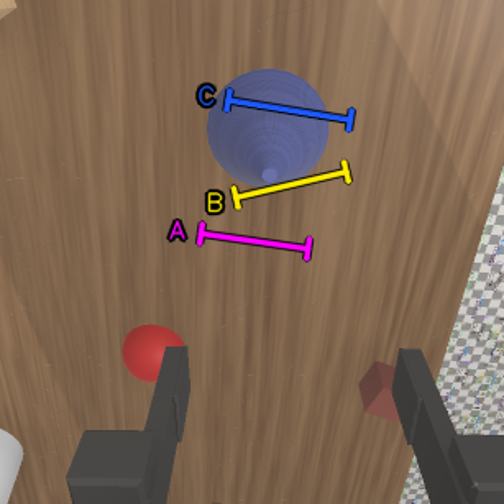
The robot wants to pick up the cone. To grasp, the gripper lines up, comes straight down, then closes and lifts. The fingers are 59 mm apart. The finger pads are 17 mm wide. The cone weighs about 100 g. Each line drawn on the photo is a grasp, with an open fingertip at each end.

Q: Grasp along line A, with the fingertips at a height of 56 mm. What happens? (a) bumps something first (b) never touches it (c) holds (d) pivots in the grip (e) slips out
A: b
